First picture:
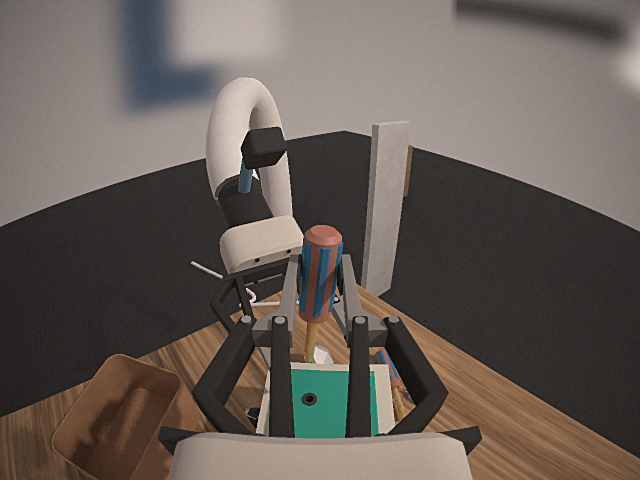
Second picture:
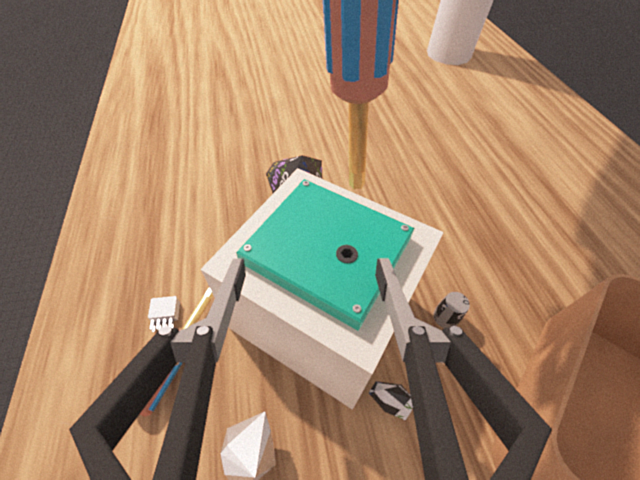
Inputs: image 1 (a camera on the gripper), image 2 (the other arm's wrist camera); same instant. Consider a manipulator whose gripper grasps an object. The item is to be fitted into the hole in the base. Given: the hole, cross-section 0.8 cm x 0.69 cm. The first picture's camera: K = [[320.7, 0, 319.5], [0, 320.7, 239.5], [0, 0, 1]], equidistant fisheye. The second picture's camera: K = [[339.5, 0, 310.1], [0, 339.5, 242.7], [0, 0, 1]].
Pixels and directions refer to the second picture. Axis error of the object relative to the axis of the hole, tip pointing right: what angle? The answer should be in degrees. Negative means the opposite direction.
+6
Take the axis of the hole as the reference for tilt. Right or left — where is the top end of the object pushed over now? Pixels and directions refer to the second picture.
It is pushed over to the left.
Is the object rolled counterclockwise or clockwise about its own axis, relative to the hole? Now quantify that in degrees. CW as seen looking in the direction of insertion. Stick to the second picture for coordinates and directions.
3 deg counterclockwise
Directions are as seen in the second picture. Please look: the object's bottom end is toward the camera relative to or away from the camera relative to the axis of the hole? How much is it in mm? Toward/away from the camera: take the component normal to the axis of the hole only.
0 mm
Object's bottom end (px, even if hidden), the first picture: (308, 359)
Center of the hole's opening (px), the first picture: (309, 398)
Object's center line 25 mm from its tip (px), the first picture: (311, 336)
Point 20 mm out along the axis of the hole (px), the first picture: (308, 386)
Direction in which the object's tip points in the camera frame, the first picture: [-0.10, 0.87, 0.49]
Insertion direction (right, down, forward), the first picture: [0.00, 0.86, 0.51]
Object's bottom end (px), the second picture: (356, 184)
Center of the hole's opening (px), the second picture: (347, 253)
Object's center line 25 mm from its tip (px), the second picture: (357, 140)
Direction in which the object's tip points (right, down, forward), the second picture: [0.09, 0.61, 0.79]
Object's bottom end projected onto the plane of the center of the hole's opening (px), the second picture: (345, 253)
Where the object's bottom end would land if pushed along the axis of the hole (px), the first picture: (310, 398)
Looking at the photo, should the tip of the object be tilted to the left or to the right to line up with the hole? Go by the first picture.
To the right.
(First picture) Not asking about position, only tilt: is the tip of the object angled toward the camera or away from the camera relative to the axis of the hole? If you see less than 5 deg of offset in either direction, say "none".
none
